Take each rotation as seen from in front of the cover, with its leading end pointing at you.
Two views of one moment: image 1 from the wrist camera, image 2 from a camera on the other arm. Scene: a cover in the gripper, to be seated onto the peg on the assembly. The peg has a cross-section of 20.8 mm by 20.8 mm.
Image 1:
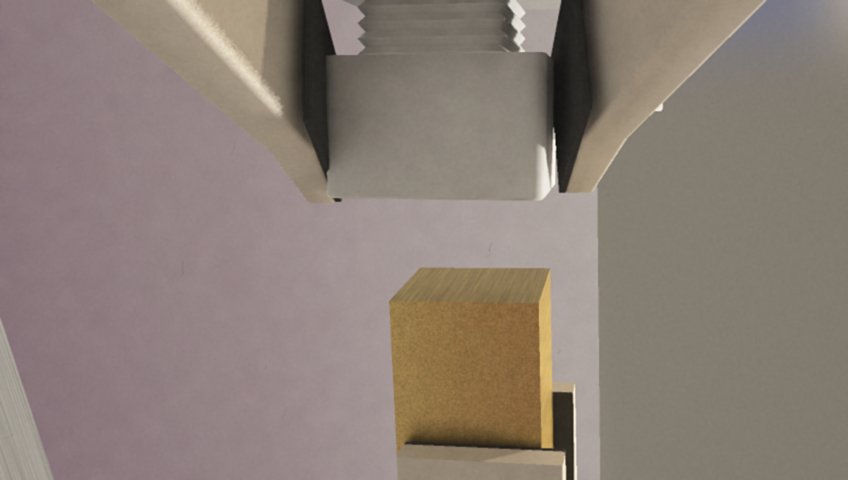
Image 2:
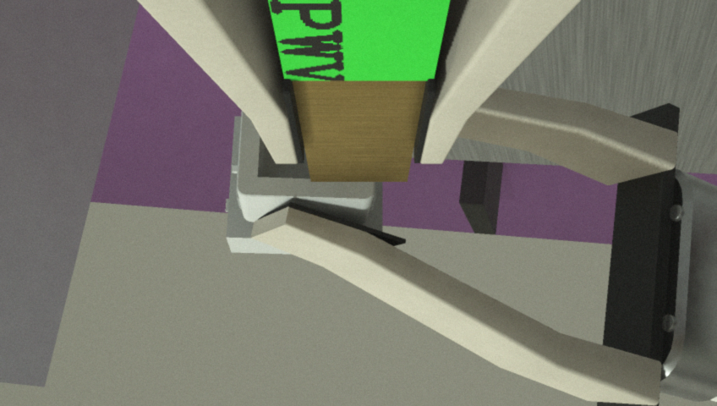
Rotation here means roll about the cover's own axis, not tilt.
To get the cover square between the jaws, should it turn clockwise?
Yes
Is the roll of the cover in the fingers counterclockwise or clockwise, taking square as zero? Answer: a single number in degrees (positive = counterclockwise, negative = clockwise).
10
